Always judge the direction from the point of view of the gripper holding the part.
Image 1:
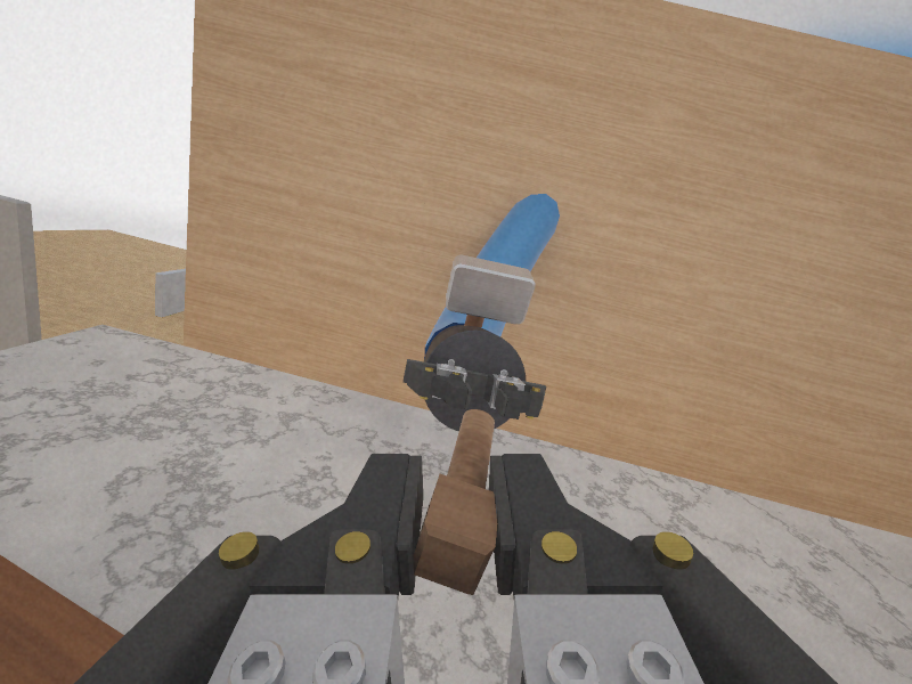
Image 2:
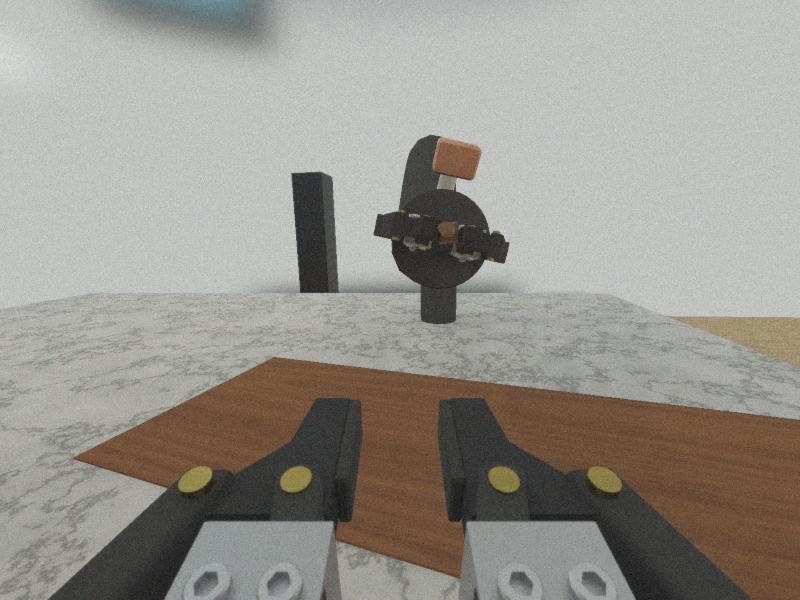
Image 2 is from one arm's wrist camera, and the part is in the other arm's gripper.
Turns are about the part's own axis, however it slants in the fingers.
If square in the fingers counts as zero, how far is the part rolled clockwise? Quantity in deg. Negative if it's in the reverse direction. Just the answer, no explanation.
16
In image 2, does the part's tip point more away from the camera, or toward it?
Toward
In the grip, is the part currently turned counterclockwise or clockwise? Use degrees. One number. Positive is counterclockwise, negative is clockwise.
-16
